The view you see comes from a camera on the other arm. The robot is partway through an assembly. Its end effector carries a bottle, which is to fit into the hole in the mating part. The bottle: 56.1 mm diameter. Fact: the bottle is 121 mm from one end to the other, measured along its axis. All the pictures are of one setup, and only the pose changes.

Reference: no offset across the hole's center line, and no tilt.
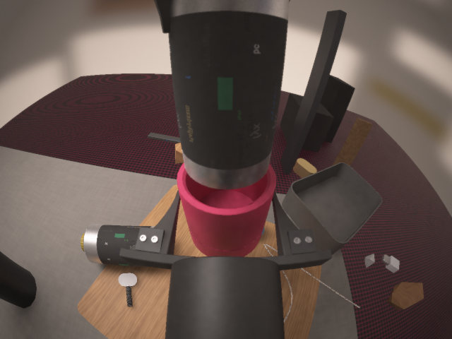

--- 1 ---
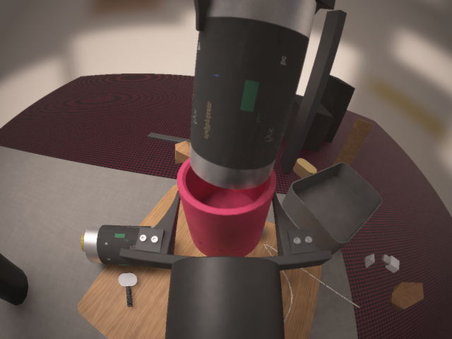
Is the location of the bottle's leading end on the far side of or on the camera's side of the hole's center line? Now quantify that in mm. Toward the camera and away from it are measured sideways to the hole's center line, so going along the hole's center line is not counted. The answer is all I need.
Far side, 2 mm

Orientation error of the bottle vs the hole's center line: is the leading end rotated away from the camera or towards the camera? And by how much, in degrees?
Towards, 3°

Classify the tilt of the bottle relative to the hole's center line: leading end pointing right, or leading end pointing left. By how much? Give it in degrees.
Left, 7°
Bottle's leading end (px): (230, 163)
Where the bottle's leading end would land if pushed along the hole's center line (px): (230, 171)

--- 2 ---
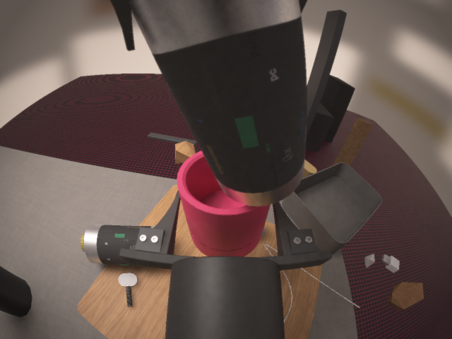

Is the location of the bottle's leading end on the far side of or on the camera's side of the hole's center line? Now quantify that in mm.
Camera's side, 5 mm

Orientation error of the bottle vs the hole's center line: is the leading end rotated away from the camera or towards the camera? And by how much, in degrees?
Away, 12°

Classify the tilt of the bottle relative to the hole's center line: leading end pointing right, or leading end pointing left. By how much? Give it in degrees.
Right, 14°
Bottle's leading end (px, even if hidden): (260, 168)
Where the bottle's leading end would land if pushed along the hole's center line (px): (258, 181)

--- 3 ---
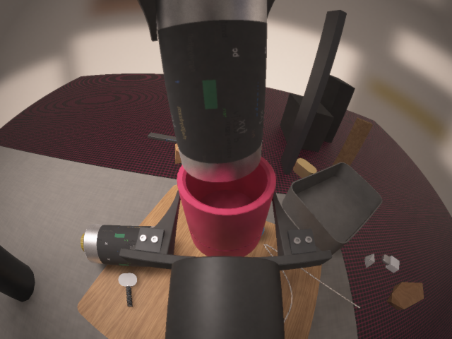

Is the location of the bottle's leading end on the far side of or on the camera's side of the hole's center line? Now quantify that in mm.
Far side, 9 mm

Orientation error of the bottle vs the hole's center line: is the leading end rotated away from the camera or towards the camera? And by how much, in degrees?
0°

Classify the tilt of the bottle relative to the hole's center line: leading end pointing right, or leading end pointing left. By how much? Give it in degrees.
Right, 3°
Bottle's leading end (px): (221, 156)
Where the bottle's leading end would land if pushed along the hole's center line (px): (221, 165)
